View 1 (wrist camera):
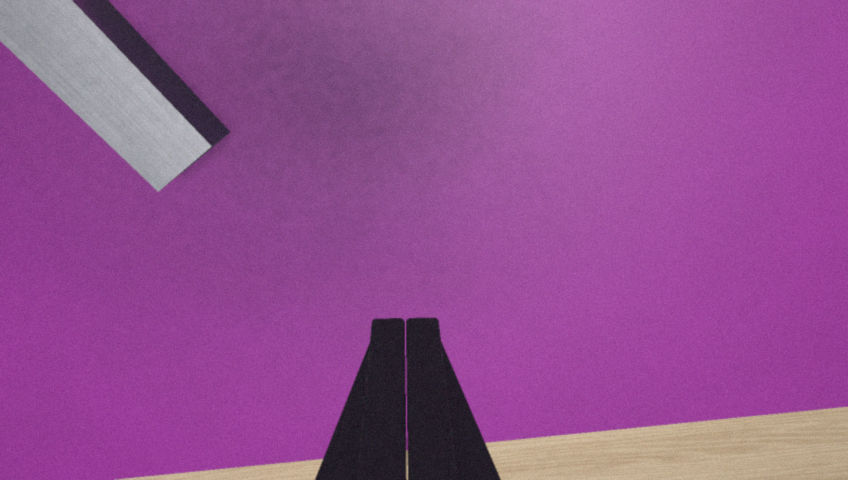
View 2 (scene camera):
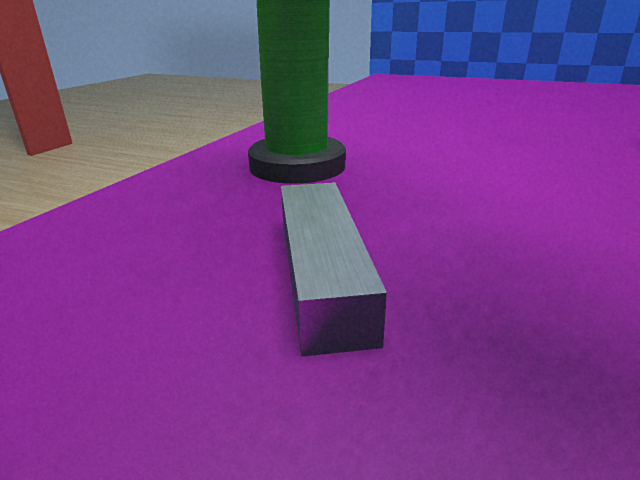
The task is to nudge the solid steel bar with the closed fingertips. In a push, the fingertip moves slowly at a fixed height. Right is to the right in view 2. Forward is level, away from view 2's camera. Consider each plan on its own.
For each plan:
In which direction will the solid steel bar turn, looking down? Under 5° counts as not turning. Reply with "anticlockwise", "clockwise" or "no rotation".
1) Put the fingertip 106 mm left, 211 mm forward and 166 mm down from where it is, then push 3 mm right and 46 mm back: no rotation
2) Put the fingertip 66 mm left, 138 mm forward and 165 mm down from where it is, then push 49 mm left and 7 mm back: anticlockwise
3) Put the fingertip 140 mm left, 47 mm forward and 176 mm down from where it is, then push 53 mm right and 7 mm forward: anticlockwise
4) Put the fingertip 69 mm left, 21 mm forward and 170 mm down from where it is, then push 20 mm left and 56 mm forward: no rotation
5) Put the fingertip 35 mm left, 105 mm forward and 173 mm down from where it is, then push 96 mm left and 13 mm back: clockwise
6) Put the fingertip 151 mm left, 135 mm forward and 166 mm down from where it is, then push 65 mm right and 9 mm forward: clockwise
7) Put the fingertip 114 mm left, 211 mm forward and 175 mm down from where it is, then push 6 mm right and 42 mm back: no rotation
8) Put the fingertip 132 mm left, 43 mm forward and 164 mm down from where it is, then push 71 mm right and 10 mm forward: anticlockwise
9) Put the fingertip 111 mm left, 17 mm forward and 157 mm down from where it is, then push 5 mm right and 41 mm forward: no rotation
